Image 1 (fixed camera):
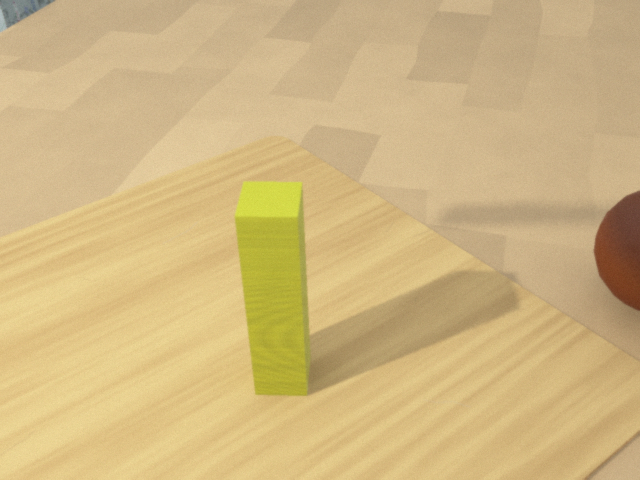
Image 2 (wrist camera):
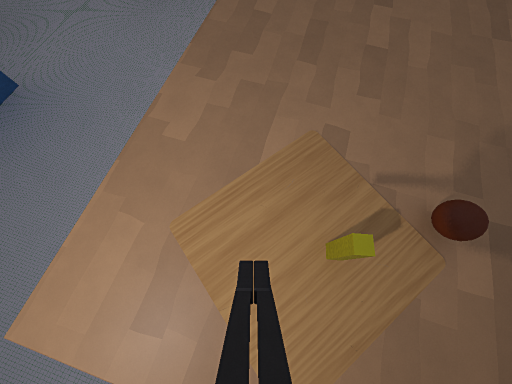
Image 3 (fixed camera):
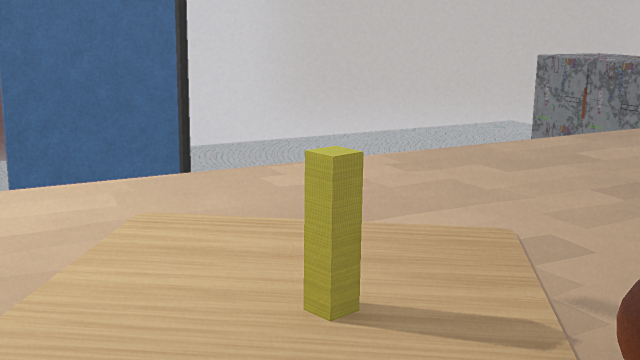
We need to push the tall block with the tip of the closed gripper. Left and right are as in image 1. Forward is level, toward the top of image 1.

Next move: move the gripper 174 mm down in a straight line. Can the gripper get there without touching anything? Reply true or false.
true
